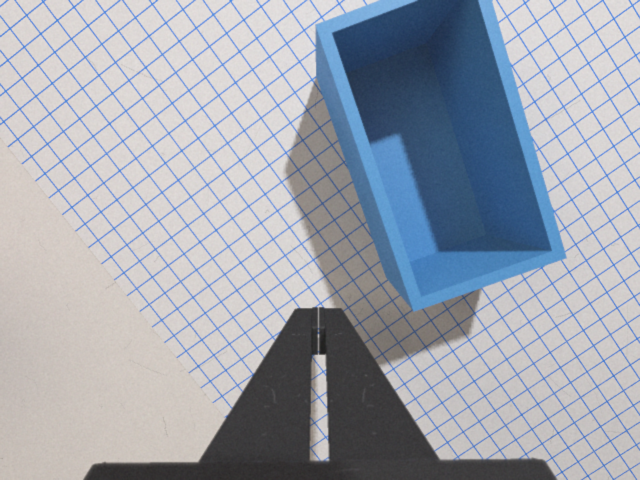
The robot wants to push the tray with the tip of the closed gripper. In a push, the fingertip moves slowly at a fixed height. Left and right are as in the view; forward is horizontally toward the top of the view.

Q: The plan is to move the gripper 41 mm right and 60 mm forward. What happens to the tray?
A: It slides, and turns counterclockwise by about 25° (seen from above).
